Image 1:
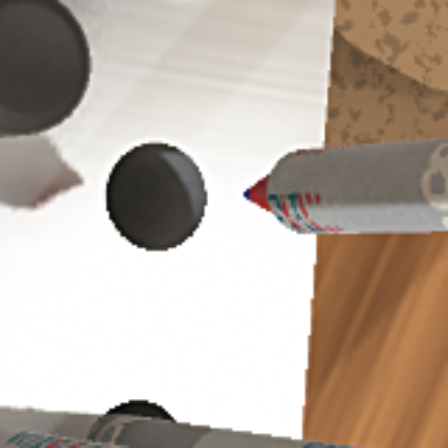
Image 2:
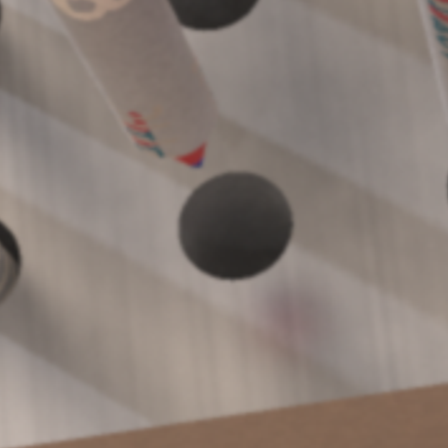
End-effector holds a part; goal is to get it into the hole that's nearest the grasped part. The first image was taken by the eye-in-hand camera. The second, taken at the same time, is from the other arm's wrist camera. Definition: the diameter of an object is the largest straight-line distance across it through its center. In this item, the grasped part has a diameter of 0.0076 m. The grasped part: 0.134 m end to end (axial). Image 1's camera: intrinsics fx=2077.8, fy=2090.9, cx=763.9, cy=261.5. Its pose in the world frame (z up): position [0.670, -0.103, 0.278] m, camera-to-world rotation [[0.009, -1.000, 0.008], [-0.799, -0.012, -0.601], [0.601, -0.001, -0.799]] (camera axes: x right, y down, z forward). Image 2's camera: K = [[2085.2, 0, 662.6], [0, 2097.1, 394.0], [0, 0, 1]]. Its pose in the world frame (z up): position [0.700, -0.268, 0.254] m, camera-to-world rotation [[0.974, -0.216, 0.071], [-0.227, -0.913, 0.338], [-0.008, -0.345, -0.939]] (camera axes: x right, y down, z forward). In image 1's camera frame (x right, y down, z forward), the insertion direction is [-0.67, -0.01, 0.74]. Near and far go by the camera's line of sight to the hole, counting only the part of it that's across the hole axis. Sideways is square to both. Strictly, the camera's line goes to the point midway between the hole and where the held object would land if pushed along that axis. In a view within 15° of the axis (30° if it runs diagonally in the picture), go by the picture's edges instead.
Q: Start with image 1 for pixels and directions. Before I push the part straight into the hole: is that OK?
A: Yes. It's lined up and straight, so push it straight in.
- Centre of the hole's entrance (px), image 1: (157, 197)
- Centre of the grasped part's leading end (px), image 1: (246, 194)
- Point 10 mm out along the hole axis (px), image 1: (204, 195)
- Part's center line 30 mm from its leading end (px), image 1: (421, 185)
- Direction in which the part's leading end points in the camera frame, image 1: [-0.67, 0.00, 0.74]
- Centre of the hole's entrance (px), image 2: (235, 225)
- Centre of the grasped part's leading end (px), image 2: (197, 164)
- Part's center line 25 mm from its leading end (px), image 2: (128, 37)
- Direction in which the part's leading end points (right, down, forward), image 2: [-0.01, 0.27, 0.96]
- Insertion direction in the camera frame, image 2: [0.00, 0.26, 0.96]
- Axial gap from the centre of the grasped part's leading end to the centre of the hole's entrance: 17.1 mm
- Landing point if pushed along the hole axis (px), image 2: (236, 232)
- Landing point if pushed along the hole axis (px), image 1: (163, 197)
